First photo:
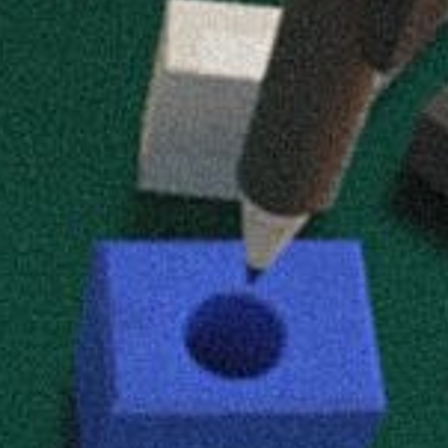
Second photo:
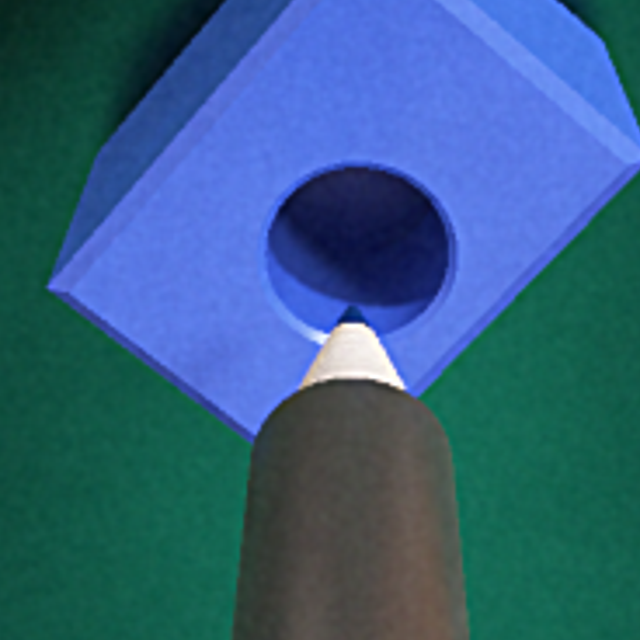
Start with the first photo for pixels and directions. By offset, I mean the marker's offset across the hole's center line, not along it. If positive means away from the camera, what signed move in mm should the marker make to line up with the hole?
-1.0 mm
